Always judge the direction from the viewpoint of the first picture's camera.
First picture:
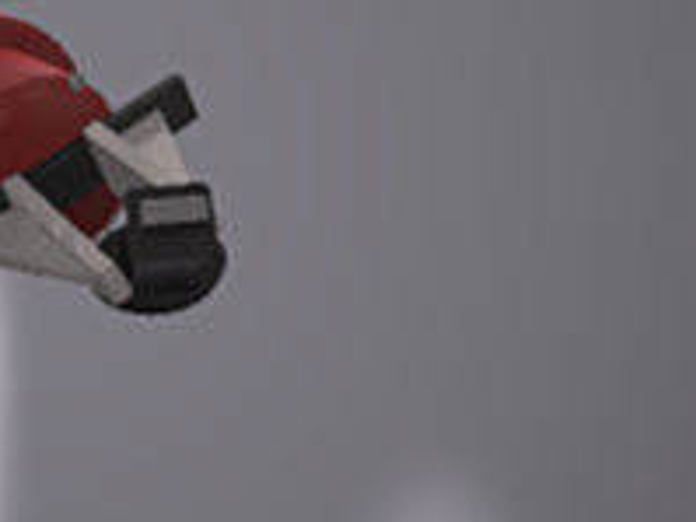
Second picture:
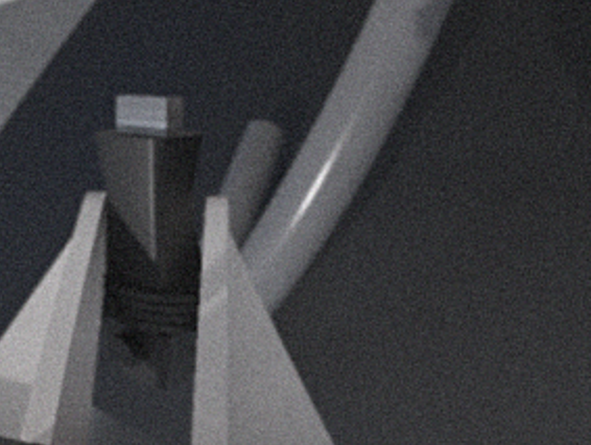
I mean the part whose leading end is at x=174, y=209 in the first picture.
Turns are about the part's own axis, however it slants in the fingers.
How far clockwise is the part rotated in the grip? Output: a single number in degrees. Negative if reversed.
+31
